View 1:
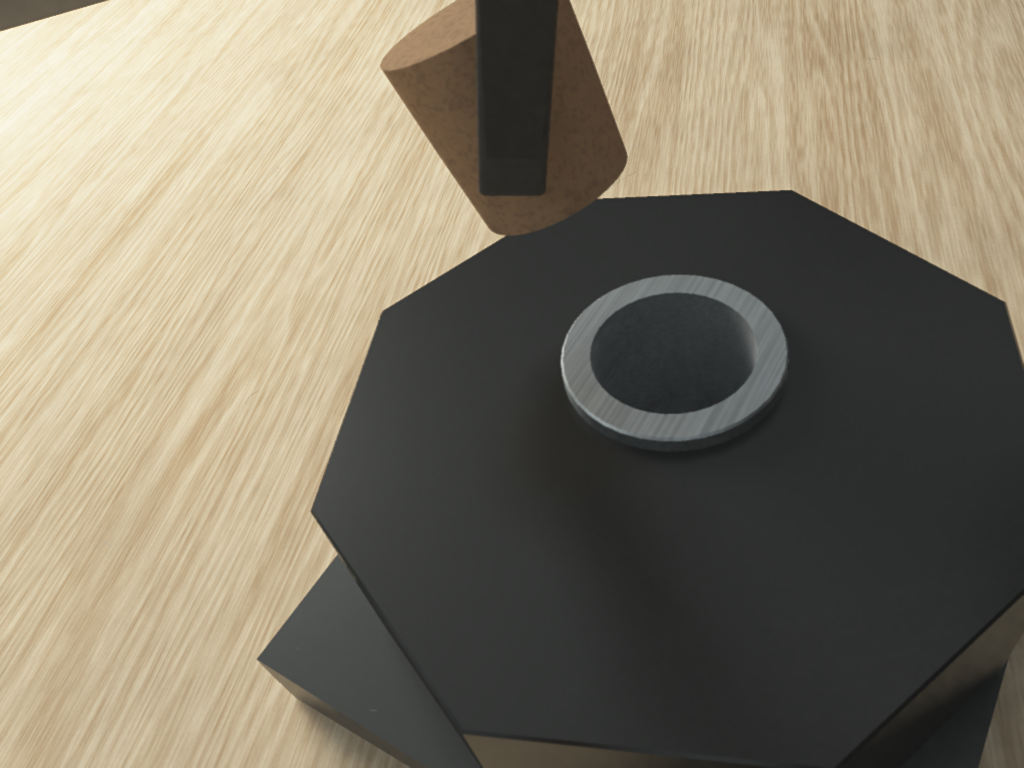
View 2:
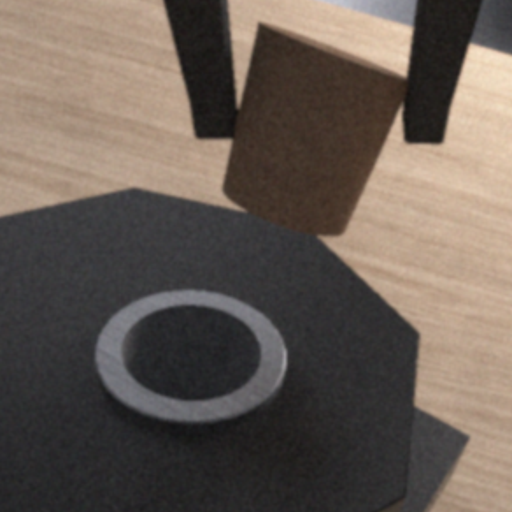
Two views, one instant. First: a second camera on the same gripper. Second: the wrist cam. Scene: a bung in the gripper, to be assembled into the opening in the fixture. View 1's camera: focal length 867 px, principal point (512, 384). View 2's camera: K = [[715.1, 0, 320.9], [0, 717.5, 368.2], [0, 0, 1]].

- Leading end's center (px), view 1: (555, 187)
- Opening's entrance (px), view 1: (671, 349)
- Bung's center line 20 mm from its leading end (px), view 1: (501, 84)
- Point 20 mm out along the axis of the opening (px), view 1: (667, 267)
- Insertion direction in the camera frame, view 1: [0.18, 0.65, 0.74]
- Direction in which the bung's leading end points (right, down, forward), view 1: [0.46, 0.72, 0.52]
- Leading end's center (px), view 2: (284, 208)
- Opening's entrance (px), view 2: (192, 349)
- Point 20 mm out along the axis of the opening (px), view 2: (194, 276)
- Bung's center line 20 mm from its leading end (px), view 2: (316, 113)
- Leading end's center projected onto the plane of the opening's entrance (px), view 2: (271, 307)
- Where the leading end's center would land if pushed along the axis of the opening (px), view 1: (574, 299)
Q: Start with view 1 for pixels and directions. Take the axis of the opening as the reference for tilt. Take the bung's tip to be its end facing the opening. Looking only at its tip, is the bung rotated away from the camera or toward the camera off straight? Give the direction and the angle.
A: Toward the camera, 12°
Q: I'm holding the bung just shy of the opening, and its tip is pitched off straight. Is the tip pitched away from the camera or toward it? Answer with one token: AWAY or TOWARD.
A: TOWARD
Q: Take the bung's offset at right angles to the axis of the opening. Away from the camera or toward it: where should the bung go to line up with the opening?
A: Toward it
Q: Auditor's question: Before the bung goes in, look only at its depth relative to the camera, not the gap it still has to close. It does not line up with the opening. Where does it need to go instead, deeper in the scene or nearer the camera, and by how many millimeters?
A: Nearer the camera, 16.4 mm
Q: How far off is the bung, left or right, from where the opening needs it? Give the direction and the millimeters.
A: 17.0 mm left
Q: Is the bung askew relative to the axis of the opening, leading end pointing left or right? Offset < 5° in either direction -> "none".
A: Right
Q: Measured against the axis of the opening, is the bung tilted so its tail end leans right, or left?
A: Left
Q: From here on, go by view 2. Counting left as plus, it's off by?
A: -16.9 mm
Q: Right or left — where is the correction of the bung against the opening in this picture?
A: Left
